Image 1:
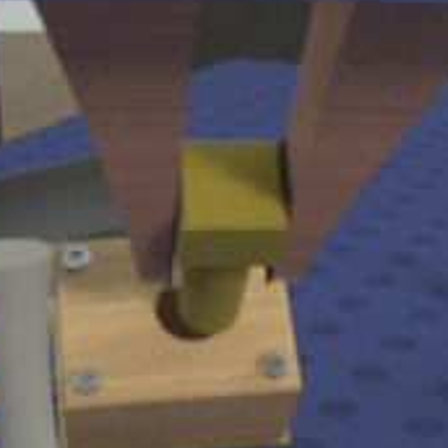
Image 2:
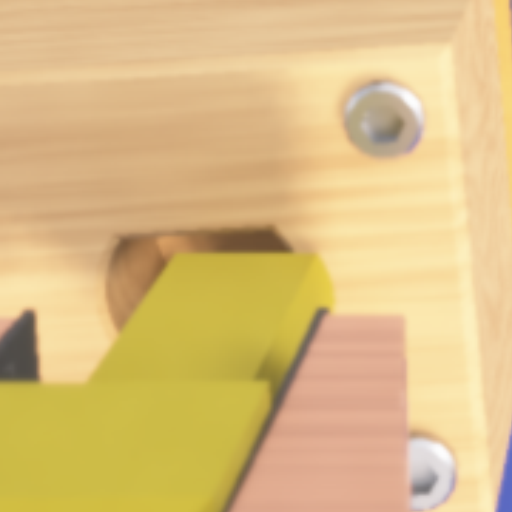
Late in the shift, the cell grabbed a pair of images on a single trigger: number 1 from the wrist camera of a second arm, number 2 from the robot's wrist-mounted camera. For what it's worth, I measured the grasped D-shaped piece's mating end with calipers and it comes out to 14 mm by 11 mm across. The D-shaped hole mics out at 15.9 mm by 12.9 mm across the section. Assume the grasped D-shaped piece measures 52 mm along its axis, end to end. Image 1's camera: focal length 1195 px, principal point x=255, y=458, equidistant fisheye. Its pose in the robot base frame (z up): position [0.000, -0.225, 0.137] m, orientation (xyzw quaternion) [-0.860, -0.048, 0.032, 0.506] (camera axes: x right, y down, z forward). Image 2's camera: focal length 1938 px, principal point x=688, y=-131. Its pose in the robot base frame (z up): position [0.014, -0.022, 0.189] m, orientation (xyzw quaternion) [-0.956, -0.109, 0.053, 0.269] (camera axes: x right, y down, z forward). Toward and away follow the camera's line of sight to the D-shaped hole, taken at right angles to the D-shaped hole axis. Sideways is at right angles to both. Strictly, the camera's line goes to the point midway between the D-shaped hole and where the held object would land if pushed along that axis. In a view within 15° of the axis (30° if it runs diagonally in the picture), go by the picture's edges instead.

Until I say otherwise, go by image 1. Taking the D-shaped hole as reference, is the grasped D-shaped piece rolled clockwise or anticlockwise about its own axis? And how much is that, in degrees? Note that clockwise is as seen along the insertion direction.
3° clockwise
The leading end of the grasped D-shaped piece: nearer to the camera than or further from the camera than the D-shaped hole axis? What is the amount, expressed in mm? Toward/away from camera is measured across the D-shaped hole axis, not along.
0.7 mm further
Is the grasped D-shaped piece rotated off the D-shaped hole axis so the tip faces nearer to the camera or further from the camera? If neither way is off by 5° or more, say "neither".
neither
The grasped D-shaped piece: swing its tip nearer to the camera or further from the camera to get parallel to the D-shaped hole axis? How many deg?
0°
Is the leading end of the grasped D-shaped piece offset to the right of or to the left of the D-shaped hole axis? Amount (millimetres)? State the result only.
4.0 mm right
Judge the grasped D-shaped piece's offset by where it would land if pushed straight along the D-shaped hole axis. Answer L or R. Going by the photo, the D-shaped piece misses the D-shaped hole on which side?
R
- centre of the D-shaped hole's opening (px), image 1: x=191, y=307
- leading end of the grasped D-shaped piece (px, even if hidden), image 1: x=209, y=306
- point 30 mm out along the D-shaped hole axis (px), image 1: x=200, y=240
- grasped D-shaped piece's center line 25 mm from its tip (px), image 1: x=218, y=252
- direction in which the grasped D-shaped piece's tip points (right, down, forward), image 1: [-0.11, 0.33, 0.94]
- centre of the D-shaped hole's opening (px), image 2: x=200, y=295
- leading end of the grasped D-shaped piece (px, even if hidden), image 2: x=250, y=296
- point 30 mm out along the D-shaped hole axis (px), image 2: x=88, y=474
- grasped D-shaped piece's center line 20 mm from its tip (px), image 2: x=187, y=407
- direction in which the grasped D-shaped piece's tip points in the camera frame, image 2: [0.00, -0.18, 0.98]
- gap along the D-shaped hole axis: 0.1 mm
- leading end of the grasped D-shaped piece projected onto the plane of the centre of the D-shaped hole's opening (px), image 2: x=250, y=296
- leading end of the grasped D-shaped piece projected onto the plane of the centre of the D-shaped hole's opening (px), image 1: x=209, y=307
